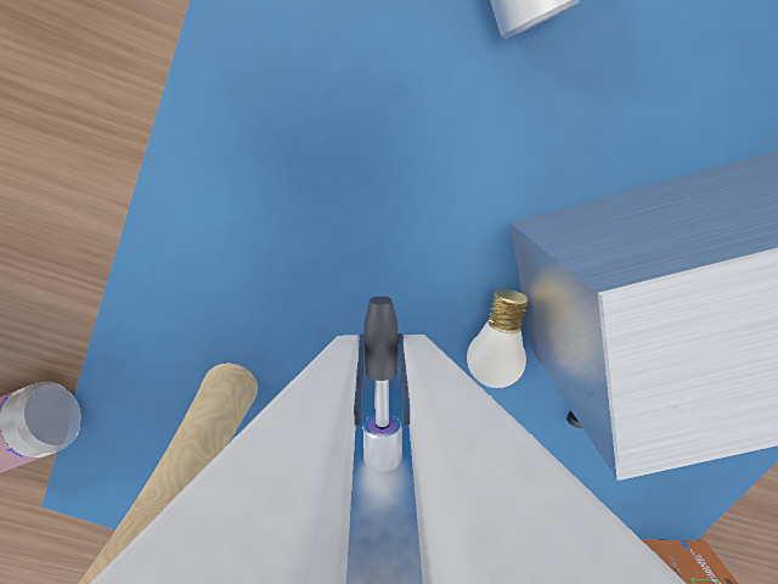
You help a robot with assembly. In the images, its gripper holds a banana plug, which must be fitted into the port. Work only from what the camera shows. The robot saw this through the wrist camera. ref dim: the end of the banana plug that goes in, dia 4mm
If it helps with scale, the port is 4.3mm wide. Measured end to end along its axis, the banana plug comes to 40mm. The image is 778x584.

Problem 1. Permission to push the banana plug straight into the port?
Yes. It's lined up and straight, so guide it straight in.
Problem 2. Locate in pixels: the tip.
(382,424)
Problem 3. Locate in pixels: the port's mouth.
(382,424)
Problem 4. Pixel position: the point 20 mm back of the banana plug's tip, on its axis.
(381,365)
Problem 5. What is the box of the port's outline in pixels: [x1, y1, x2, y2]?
[375, 420, 389, 429]
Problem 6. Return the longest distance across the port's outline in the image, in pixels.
14 px
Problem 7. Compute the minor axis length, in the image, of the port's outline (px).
9 px
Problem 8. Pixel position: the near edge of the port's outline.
(382,429)
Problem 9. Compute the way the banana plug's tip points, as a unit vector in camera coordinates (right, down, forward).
[0.01, 0.93, 0.37]
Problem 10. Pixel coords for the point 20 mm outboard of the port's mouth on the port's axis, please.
(381,365)
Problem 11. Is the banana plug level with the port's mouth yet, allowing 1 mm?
yes
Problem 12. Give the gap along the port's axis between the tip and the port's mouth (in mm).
0 mm
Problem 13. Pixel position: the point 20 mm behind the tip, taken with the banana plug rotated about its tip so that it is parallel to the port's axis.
(381,365)
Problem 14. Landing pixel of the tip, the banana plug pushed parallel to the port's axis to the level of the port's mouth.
(382,424)
